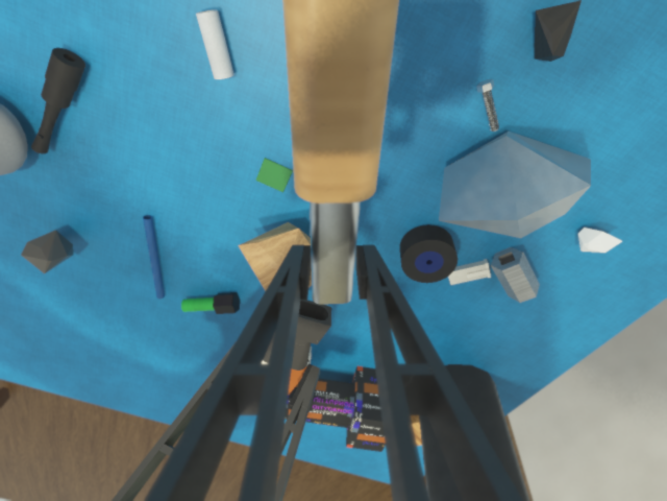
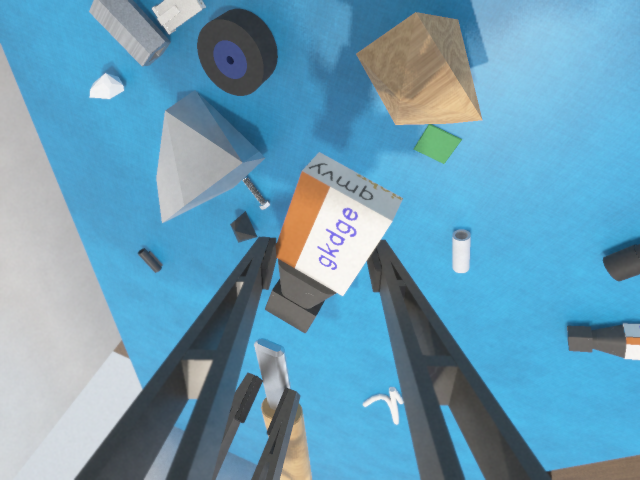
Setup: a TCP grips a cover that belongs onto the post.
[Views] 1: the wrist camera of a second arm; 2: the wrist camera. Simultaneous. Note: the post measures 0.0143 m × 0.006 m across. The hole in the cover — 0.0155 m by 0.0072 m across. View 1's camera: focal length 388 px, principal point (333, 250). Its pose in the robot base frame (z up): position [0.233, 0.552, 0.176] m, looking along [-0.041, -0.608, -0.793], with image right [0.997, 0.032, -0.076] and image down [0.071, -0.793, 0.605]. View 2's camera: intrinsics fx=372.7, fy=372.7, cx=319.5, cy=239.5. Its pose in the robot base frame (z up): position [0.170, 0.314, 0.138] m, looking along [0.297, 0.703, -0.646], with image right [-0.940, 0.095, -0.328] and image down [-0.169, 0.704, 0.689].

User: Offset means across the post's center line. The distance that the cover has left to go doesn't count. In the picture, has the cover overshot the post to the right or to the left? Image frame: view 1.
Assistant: It has overshot to the left.
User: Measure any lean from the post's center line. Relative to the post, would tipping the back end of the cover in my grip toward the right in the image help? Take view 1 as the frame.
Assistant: Yes
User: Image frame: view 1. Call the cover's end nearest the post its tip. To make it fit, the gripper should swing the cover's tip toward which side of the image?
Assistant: Left
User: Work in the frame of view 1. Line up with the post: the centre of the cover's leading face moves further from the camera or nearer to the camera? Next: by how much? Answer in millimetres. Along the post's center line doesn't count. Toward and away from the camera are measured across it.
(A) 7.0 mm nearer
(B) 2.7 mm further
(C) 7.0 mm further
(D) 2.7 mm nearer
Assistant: A
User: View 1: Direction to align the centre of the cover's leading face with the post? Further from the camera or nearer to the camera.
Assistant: nearer
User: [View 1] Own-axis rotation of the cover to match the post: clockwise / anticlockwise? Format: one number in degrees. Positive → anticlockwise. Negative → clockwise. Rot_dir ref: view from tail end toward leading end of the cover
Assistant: -4
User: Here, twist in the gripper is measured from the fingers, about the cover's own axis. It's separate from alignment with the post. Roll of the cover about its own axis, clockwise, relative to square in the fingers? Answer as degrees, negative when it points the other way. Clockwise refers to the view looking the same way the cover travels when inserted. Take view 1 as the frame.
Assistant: 23
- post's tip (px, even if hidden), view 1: (332, 299)
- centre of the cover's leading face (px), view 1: (310, 310)
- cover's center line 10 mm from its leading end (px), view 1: (301, 323)
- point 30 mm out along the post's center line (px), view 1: (330, 342)
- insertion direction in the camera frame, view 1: [0.02, -0.69, -0.72]
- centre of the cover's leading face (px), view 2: (290, 312)
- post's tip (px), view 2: (268, 345)
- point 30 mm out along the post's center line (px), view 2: (258, 293)
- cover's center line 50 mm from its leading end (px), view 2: (331, 230)
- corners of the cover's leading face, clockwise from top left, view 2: (276, 291), (316, 314), (305, 334), (263, 309)
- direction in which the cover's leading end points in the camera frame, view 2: [-0.30, 0.63, 0.72]
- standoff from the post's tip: 16.6 mm
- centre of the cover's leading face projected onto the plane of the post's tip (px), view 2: (294, 339)
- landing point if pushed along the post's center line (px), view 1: (309, 284)
